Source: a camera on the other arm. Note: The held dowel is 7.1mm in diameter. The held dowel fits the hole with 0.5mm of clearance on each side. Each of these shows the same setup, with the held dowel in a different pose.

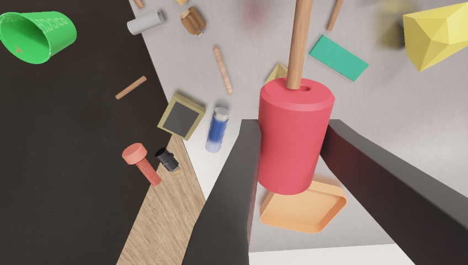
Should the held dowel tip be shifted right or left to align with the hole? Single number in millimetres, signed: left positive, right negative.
-5
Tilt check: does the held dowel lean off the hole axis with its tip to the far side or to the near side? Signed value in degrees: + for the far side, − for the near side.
-11
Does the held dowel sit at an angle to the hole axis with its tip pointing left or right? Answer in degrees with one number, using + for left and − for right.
-1
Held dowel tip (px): [292, 87]
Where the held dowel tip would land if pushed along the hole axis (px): [292, 89]
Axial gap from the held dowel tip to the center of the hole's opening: 1 mm

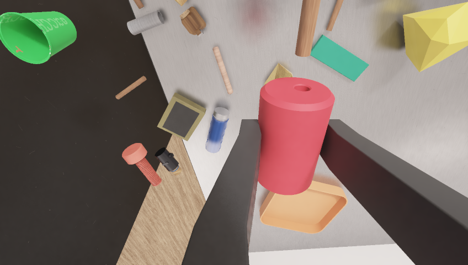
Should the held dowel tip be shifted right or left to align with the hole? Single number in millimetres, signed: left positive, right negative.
-3
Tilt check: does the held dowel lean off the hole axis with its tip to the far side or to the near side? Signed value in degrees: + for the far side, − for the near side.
7
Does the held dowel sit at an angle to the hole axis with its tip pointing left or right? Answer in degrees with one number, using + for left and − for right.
0
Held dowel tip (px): [302, 53]
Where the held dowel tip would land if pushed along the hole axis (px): [296, 87]
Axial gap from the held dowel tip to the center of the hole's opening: 17 mm

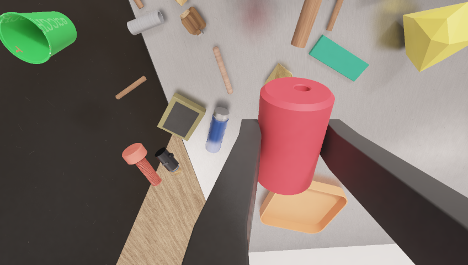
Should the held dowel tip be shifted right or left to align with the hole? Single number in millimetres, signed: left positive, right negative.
-5
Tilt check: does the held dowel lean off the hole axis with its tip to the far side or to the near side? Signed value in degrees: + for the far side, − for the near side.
1
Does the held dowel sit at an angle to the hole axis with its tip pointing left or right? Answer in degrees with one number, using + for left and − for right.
11
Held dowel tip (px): [297, 45]
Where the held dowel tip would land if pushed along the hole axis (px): [291, 85]
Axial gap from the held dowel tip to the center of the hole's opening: 20 mm

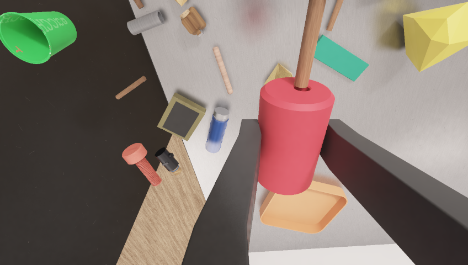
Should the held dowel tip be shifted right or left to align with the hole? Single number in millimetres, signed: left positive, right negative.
-1
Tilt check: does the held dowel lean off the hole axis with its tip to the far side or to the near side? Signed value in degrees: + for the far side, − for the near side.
-1
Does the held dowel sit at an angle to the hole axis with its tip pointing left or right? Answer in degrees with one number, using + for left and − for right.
1
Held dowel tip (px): [300, 85]
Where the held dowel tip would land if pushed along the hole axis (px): [300, 85]
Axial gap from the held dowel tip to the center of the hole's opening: 0 mm

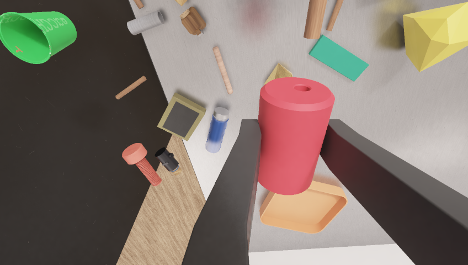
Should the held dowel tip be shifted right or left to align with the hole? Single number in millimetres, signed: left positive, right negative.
0
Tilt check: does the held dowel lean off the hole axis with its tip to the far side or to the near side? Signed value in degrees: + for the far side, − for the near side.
0
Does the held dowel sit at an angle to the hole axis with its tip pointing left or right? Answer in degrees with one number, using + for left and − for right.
0
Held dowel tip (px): [311, 37]
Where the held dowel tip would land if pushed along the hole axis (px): [302, 87]
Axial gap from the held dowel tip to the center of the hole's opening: 25 mm

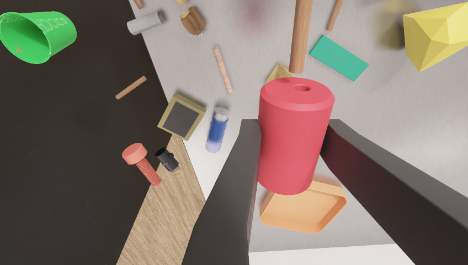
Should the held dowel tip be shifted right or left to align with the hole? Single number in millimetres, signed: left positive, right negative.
-4
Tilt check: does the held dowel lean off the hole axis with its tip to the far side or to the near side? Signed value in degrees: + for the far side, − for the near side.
0
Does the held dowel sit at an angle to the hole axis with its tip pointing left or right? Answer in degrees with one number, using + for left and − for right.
-2
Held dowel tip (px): [295, 71]
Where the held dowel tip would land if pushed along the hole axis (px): [293, 86]
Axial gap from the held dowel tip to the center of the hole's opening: 8 mm

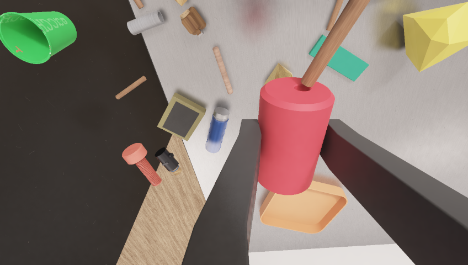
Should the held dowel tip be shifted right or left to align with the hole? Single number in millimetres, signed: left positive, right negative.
2
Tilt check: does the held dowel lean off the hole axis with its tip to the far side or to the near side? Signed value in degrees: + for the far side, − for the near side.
7
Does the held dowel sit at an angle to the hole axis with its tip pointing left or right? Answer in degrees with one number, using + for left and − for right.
20
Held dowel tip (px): [306, 82]
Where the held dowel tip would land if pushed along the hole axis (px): [306, 85]
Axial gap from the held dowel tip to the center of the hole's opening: 1 mm

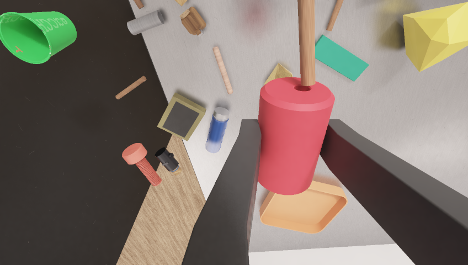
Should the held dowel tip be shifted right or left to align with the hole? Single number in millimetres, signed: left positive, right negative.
2
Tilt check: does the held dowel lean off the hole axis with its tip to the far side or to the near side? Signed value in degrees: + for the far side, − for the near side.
-5
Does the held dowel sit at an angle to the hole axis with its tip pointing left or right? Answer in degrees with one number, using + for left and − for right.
-12
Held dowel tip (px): [307, 83]
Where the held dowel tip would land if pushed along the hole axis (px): [307, 88]
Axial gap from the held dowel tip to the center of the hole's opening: 2 mm
